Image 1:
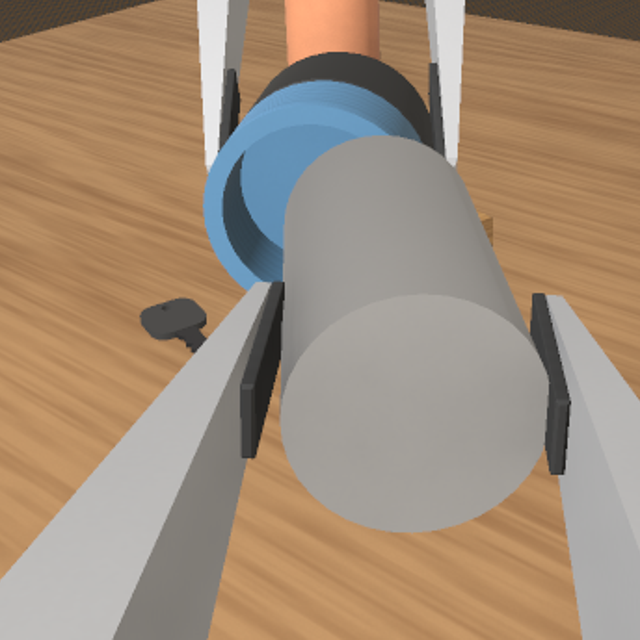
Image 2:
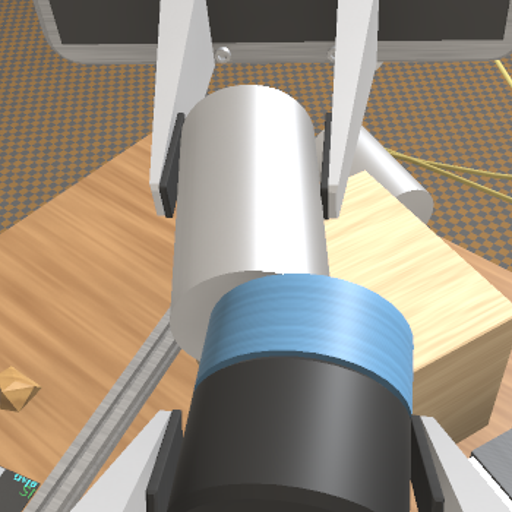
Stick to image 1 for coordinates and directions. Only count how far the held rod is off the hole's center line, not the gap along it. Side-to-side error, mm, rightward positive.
11.1 mm
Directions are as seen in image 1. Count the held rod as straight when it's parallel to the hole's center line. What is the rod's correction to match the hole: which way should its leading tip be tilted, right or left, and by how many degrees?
Right, 9 degrees
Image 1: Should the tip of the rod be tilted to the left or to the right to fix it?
The tip should be tilted to the right.
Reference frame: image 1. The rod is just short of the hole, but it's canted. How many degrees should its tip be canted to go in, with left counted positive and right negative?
-9°
